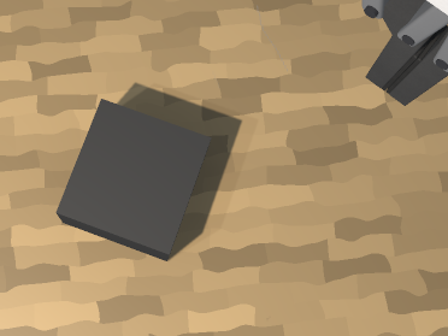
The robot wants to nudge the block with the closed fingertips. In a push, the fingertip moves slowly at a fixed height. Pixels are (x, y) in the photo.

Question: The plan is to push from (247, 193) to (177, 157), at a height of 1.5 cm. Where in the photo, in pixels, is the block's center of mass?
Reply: (134, 181)

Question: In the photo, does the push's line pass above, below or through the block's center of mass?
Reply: Above it

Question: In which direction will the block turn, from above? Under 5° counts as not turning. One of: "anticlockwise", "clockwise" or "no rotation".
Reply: anticlockwise
